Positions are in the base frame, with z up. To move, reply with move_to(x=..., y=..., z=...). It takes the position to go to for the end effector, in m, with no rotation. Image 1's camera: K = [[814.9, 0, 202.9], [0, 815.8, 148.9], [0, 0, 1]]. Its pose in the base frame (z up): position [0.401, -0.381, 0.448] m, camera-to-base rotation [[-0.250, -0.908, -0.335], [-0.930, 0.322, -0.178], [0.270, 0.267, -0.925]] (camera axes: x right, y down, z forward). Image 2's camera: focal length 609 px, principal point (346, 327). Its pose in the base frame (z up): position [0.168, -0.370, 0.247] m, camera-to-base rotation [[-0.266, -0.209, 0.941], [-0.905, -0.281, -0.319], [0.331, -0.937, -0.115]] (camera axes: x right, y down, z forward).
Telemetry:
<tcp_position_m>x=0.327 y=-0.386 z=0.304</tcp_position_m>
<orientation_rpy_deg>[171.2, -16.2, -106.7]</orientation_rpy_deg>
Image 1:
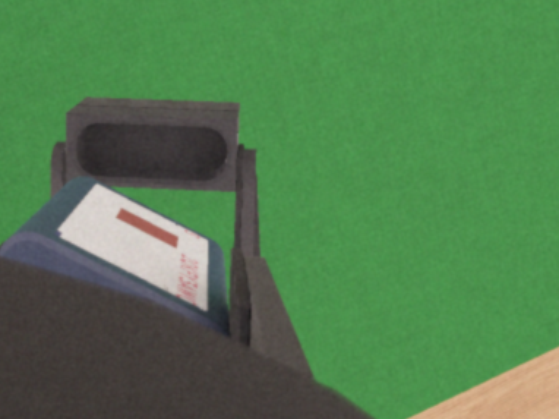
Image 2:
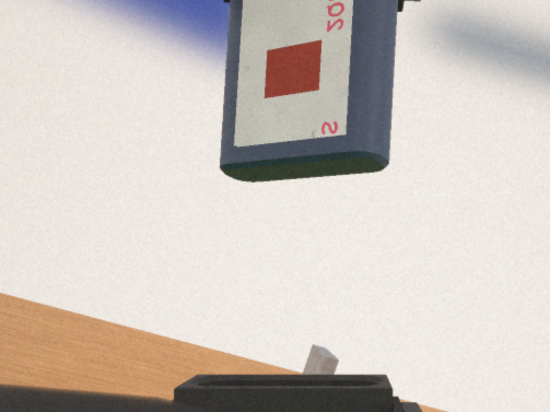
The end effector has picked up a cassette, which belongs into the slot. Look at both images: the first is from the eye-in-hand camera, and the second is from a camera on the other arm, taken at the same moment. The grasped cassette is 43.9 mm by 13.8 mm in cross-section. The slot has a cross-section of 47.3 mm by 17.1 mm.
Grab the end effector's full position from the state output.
x=0.327 y=-0.386 z=0.304
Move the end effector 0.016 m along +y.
move_to(x=0.327, y=-0.370, z=0.304)
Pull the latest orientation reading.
[171.2, -16.2, -106.7]
